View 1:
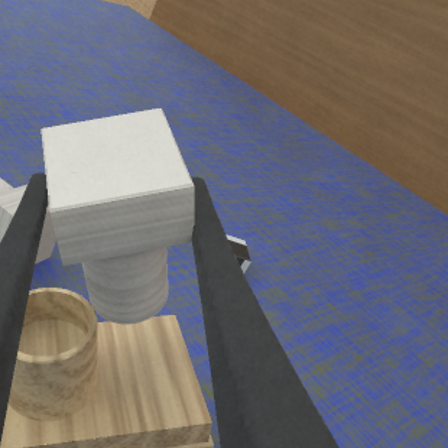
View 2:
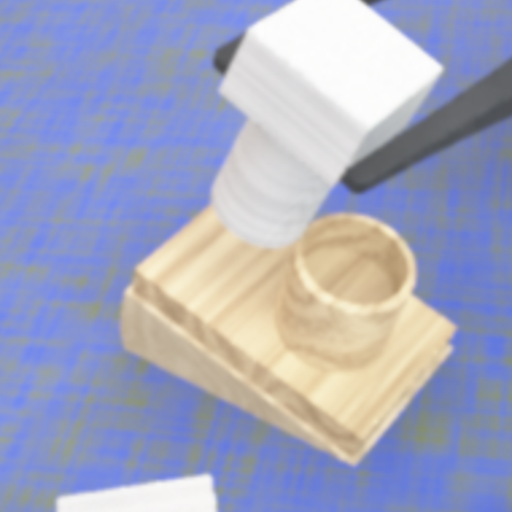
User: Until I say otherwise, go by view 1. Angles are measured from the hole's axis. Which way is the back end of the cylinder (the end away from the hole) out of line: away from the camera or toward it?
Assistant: Toward it
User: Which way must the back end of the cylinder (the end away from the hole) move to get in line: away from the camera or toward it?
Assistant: Away from the camera
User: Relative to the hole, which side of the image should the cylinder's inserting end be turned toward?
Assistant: Left
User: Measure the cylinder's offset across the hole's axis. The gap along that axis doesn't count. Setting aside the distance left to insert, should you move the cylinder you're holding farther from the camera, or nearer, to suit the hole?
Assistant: Nearer
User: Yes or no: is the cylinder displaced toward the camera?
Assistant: No
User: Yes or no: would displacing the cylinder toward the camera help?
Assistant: Yes
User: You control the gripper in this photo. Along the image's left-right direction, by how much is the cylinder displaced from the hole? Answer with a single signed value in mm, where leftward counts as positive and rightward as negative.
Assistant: -22.7 mm
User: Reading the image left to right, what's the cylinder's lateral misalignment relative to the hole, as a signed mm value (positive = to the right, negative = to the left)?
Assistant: +22.7 mm
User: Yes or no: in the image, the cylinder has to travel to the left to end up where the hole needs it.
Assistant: Yes
